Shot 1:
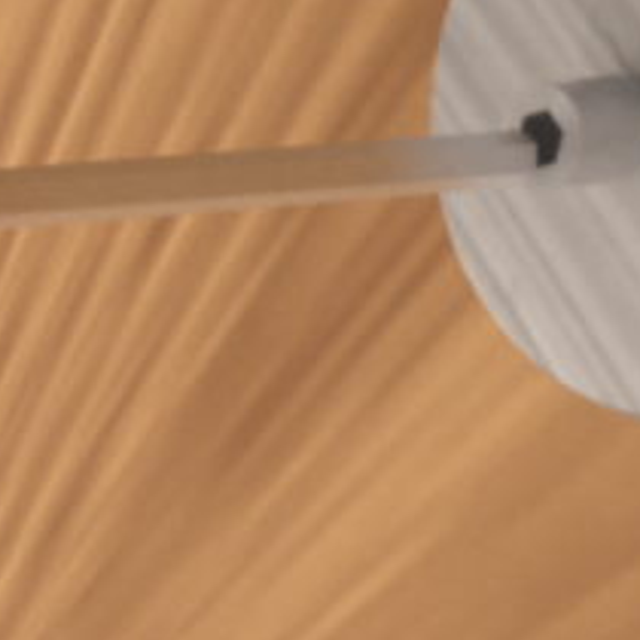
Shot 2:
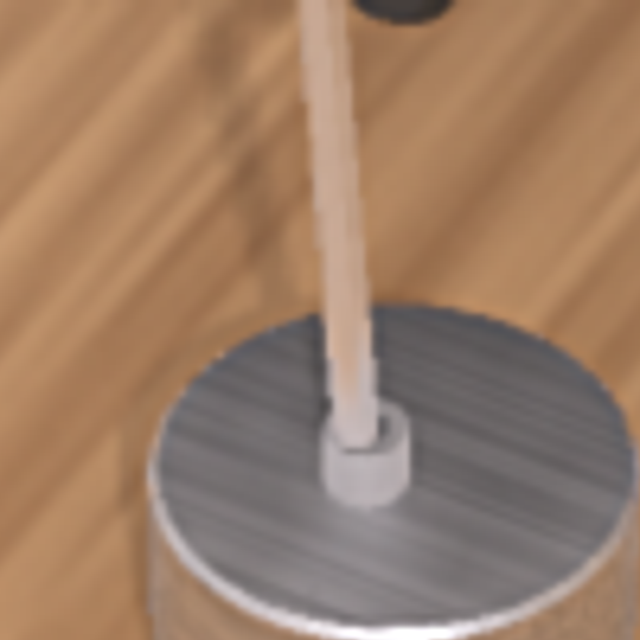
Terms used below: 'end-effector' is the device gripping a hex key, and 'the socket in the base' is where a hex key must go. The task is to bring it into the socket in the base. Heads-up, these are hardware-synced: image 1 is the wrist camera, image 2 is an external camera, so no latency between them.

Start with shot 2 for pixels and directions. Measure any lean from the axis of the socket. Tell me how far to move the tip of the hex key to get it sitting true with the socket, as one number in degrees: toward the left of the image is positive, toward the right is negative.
4°

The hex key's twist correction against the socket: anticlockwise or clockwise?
The twist correction is clockwise.

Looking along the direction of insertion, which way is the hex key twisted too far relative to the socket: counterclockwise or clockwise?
counterclockwise

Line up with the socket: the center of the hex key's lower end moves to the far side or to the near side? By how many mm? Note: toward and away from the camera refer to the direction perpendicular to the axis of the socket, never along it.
1.3 mm to the far side

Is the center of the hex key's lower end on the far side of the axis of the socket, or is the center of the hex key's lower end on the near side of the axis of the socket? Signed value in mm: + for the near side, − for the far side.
1.3

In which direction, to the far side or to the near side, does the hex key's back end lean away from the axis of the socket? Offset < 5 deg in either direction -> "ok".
ok

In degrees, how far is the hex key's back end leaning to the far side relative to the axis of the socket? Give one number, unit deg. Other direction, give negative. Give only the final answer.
2
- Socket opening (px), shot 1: x=539, y=139
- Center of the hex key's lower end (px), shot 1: x=521, y=158
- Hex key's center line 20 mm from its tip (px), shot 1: x=196, y=183
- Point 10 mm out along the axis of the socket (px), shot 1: x=384, y=161
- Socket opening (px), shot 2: x=366, y=426
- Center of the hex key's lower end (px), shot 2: x=356, y=436
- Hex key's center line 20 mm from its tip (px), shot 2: x=337, y=209
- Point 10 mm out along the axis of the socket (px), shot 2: x=367, y=317
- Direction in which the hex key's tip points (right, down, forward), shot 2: [0.09, 0.63, 0.77]
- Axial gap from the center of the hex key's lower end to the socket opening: 0.3 mm
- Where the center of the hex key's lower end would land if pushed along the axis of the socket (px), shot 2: x=356, y=439
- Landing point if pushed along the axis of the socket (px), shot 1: x=524, y=157
